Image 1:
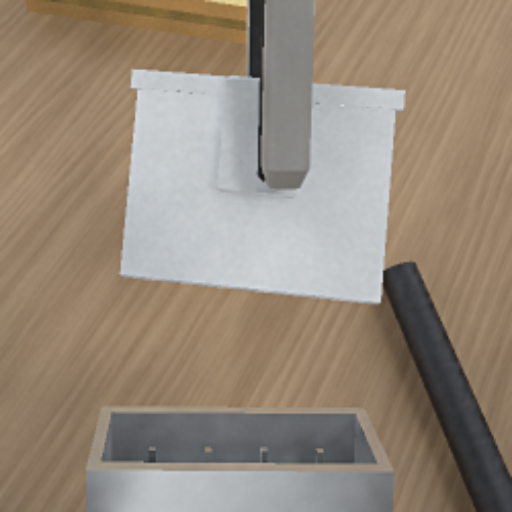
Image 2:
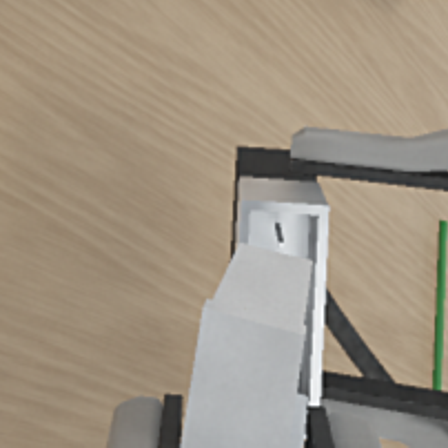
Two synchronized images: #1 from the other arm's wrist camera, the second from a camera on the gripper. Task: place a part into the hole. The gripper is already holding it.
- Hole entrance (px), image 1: [236, 436]
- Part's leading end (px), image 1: [248, 284]
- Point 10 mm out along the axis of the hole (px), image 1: [238, 347]
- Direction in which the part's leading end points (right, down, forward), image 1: [-0.09, 0.99, -0.05]
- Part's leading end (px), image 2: [257, 374]
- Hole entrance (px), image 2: [279, 318]
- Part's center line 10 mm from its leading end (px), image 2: [245, 421]
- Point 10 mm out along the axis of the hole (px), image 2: [286, 360]
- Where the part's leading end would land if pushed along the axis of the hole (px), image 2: [251, 306]
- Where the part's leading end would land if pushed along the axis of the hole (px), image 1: [245, 417]

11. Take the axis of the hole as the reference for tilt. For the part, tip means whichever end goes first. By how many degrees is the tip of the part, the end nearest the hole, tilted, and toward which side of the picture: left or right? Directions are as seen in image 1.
4° to the left

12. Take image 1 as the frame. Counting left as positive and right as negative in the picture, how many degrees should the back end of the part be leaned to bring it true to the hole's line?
4°

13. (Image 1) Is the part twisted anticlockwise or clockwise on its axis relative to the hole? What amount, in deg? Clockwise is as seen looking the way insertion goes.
6 deg clockwise

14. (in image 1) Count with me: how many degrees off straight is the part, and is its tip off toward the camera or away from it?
11 degrees, toward the camera.

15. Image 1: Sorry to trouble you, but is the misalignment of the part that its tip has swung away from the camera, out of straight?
No

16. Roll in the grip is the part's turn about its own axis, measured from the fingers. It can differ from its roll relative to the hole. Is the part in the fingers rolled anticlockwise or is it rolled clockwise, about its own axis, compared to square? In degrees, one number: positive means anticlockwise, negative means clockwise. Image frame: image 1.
-6

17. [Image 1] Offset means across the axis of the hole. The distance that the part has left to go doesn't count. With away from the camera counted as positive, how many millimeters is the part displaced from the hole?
3.9 mm

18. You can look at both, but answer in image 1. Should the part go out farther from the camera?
No

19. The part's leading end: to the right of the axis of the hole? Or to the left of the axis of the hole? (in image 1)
Right

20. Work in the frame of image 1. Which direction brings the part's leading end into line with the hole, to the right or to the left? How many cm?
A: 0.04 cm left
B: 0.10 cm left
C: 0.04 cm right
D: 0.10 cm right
B

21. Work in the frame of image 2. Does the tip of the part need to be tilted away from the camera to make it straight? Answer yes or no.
no

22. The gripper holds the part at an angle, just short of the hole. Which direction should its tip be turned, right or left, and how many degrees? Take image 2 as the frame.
Left, 9 degrees

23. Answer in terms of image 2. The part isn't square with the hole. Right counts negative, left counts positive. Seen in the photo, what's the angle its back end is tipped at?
9°
